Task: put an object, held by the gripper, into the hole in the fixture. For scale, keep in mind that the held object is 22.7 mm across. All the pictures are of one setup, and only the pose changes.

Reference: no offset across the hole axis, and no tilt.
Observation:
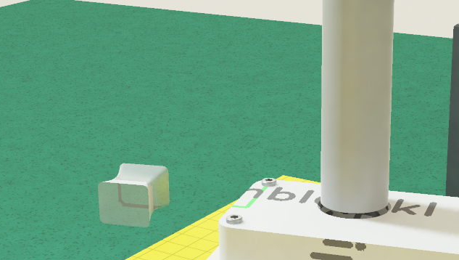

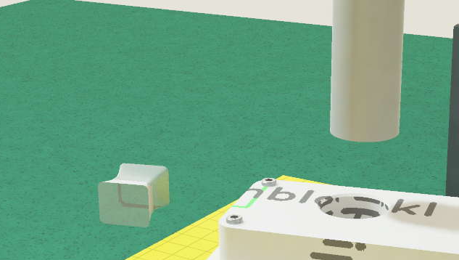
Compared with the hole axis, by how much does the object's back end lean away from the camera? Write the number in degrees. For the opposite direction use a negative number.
-1
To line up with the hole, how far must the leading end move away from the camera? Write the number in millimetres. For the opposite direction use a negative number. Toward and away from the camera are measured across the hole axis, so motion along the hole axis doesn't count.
-2
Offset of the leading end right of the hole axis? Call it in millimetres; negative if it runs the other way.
3

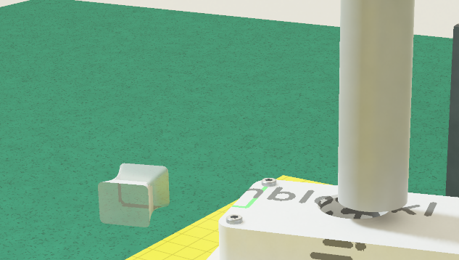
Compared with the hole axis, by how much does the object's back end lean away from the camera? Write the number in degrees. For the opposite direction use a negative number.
0
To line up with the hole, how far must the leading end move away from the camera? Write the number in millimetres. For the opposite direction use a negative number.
9
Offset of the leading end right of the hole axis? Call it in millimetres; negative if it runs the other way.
6
